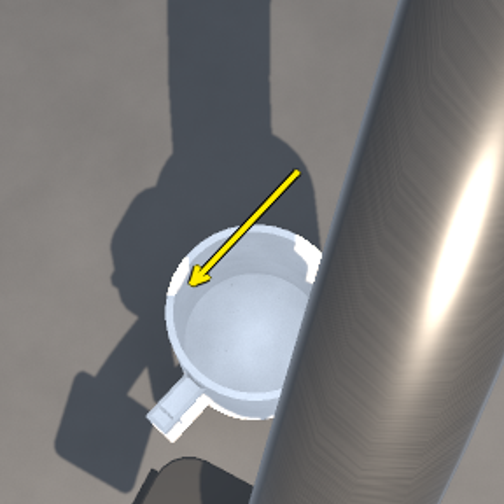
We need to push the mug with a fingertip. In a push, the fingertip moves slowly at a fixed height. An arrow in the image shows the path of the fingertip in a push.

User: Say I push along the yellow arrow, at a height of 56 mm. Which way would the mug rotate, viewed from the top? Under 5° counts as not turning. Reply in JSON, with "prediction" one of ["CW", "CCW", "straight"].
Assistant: {"prediction": "CCW"}
